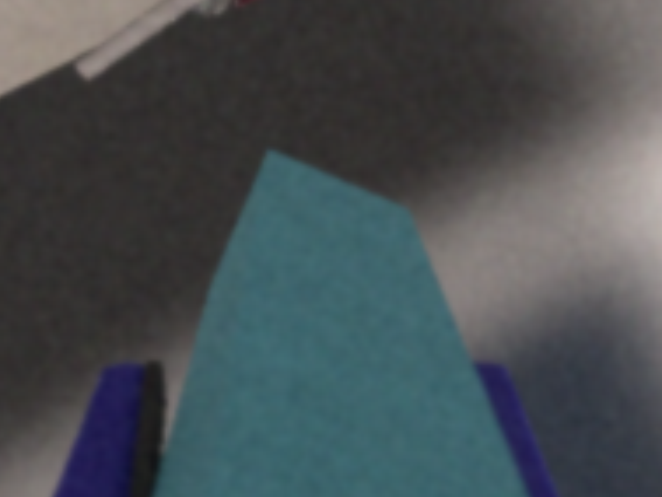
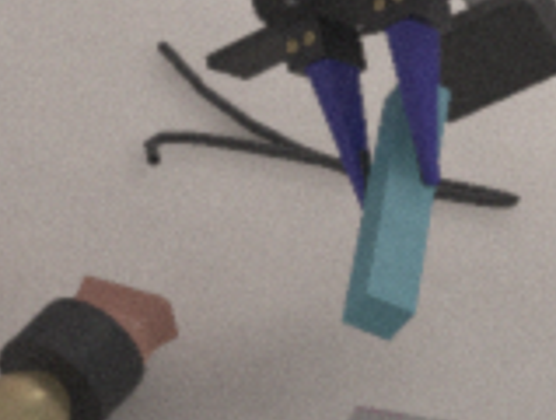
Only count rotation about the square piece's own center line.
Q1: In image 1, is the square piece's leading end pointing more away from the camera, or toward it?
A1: away

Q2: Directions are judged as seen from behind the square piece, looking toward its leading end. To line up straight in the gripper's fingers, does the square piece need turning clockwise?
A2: no

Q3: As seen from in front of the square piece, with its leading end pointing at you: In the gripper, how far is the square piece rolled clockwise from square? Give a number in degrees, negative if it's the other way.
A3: -24

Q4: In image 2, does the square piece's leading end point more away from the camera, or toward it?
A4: toward
